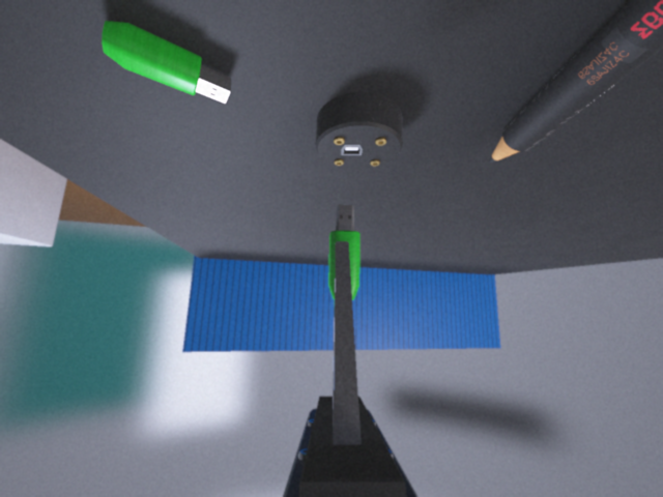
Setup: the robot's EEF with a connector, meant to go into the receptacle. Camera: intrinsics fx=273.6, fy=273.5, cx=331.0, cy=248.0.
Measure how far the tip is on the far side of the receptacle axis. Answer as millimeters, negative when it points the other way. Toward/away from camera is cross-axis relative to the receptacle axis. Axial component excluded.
-12.3
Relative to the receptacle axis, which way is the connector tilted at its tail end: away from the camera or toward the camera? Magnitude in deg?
Away, 3°
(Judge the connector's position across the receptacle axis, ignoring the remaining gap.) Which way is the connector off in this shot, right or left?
It's off to the left.
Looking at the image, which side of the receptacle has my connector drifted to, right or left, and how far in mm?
Left, 2.6 mm
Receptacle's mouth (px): (351, 150)
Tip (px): (345, 206)
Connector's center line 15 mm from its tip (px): (344, 239)
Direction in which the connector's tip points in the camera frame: [0.03, -0.99, 0.13]
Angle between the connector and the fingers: 12°
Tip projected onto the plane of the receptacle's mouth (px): (346, 136)
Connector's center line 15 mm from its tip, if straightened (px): (344, 239)
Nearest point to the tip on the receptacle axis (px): (350, 215)
